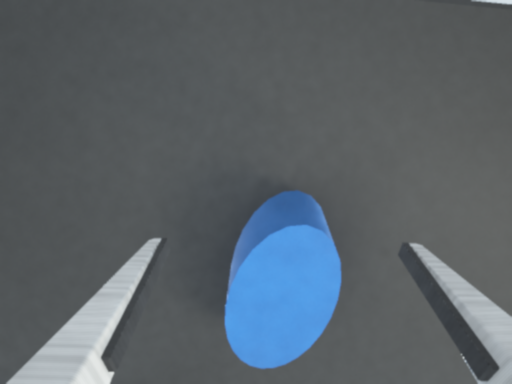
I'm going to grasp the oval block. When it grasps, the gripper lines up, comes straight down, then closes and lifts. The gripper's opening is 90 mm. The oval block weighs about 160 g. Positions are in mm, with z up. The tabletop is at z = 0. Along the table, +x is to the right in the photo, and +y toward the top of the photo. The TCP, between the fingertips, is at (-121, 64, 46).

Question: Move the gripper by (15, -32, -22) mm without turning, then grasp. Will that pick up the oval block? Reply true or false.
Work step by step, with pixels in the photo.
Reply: Open fingertips: (219, 262) and (391, 265)
Their height above the table: 24 mm
Way in: clear.
The fingers overlap it by 7 mm from their tips.
Width at the pads: 52 mm
Once gripped, the pads press on it about 15° from head-on.
Weight: about 160 g
Center of mass: (277, 289), 32 mm horizontally from the middle of where it's gripped
The pads can hold that.
Answer: true

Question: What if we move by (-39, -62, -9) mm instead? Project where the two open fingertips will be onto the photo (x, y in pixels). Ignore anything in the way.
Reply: (122, 317) and (286, 321)

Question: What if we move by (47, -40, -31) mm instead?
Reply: (278, 261) and (437, 265)

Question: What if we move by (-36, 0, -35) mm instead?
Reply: (121, 196) and (296, 199)
